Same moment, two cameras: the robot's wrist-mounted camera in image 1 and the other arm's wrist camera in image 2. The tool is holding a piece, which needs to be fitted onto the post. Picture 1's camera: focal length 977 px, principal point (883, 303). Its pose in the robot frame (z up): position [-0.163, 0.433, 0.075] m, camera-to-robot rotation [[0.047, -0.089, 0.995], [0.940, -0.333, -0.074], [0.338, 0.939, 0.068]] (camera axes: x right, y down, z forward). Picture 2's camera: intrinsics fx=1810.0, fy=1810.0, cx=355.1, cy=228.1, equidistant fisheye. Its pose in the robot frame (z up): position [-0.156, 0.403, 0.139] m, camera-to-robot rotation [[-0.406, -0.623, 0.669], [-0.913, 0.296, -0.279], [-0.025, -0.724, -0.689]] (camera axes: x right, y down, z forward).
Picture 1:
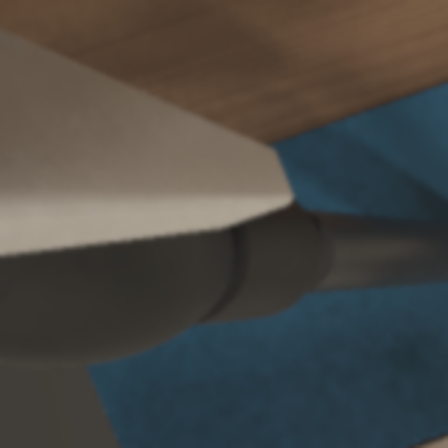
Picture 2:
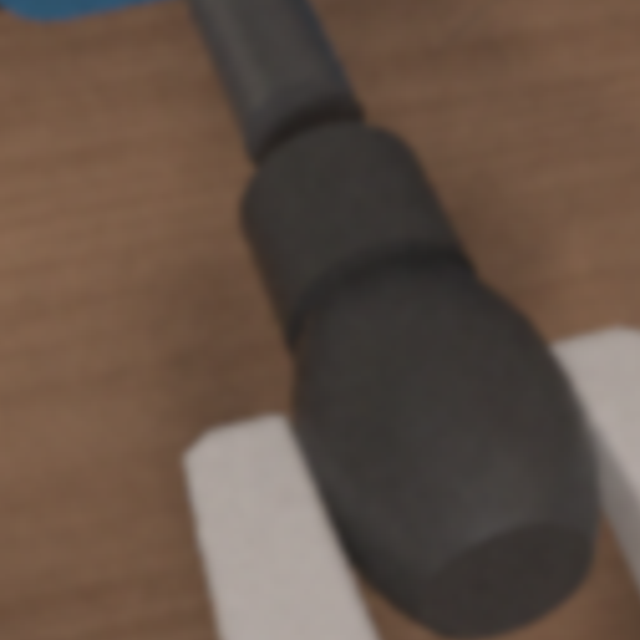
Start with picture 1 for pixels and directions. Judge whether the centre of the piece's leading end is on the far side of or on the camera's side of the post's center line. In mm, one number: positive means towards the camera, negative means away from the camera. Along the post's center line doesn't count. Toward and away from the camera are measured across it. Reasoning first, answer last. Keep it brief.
Picture 1: leading end at (252, 250), post at (289, 251)
Picture 2: leading end at (330, 196), post at (304, 130)
Let g be the gap along the axis, d the offset away from picture 1's camera, and s the offset downward in picture 1
s ≈ -0.1 mm
In picture 1 it looks 3.1 mm out along the axis: 0.47 g + 0.88 d = 3.1
In picture 2 it looks 4.8 mm out along the axis: 0.67 g + 0.44 d - 0.6 s = 4.8
Solving: g = 7.3 mm, d = -0.4 mm
So: 0.4
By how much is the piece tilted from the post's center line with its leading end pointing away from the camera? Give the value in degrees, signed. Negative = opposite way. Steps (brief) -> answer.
Leading end at (252, 250)
20 mm back along its center line: (99, 249)
If it were straight, that would be at (99, 249)
The difference has a component of 0.0 px towards the camera
At about 13.6 px/mm, that's 0.0 / 13.6 = 0.0 mm
Its rear end leans asin(0.0 / 20) = 0° that way
So: 0
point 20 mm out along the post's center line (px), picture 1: (160, 250)
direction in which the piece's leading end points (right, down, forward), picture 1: [-0.06, -0.05, 1.00]
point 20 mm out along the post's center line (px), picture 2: (392, 323)
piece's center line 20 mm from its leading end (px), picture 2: (425, 405)
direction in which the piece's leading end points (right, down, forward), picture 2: [-0.30, -0.65, 0.70]
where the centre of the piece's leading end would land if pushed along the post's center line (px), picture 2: (300, 130)
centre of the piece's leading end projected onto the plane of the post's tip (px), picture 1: (292, 250)
